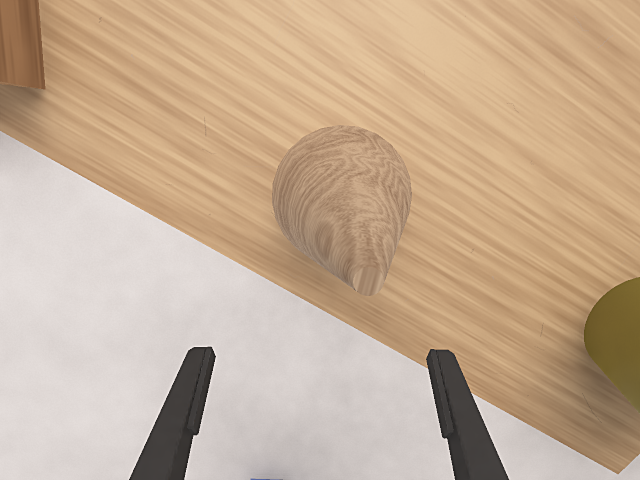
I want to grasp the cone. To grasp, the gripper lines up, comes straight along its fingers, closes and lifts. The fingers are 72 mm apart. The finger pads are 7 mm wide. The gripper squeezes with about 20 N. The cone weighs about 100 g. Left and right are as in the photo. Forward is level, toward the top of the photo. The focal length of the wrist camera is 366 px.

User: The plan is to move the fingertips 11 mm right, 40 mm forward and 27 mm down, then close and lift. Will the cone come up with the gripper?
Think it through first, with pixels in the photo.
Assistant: Open fingertips: (255, 218) and (445, 219)
Their height above the table: 53 mm
Way in: clear.
The fingers overlap it by 31 mm from their tips.
Width at the pads: 42 mm
Once gripped, the pads press on it about 15° from head-on.
Weight: about 100 g
Center of mass: (345, 209)
The pads can hold that.
Answer: Yes.

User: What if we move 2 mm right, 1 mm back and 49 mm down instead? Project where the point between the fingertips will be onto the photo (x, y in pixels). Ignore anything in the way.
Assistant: (325, 295)

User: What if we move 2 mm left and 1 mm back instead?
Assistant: (315, 355)

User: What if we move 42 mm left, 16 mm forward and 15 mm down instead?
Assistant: (206, 289)

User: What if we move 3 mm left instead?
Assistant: (311, 352)
